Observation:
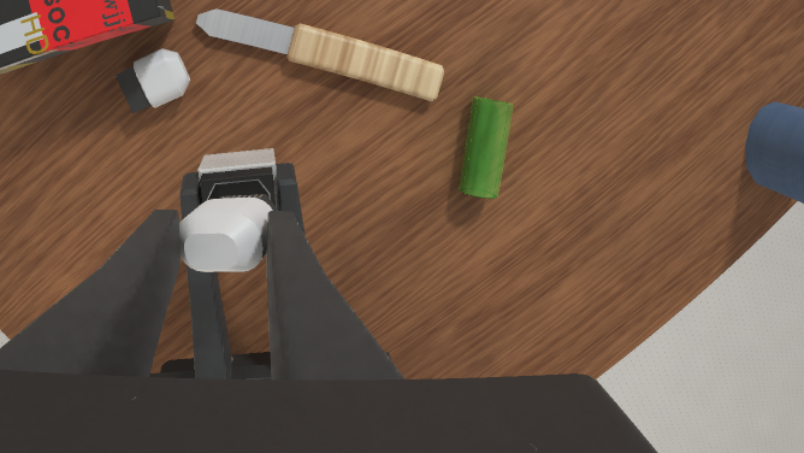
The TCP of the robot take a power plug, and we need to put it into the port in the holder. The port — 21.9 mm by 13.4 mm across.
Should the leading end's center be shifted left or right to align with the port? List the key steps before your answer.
Leading end at (246, 214), port at (238, 200)
Gap along the axis ≈ 27.6 mm
Pushed straight in, it lands at (247, 192)
Its miss has a component of 8.8 px right
Scale that way ≈ 2.79 px/mm
Offset = 8.8 / 2.79 = 3.2 mm
So: left
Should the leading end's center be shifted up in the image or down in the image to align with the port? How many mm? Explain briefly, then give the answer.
Leading end at (246, 214), port at (238, 200)
Gap along the axis ≈ 27.6 mm
Pushed straight in, it lands at (247, 192)
Its miss has a component of 7.7 px up in the image
Scale that way ≈ 2.69 px/mm
Offset = 7.7 / 2.69 = 2.9 mm
So: down, 2.9 mm
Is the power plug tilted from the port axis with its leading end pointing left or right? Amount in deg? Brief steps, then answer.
Leading end at (246, 214)
30 mm back along its center line: (212, 249)
If it were straight, that would be at (244, 245)
The difference has a component of 32.1 px left
At about 3.69 px/mm, that's 32.1 / 3.69 = 8.7 mm
Its tail end leans asin(8.7 / 30) = 17° that way, so its leading end points right
So: right, 17°
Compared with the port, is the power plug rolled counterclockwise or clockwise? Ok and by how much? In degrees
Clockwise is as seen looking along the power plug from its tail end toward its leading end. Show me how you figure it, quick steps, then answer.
Across its leading end, its midline runs from (243, 194) to (248, 233)
Matched to the port, that would run from (244, 194) to (248, 233)
So it's rolled about 2° counterclockwise
So: counterclockwise, 2°
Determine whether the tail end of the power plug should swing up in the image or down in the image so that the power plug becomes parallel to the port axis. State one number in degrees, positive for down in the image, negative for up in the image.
-3
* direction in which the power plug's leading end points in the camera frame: [0.27, -0.39, 0.88]
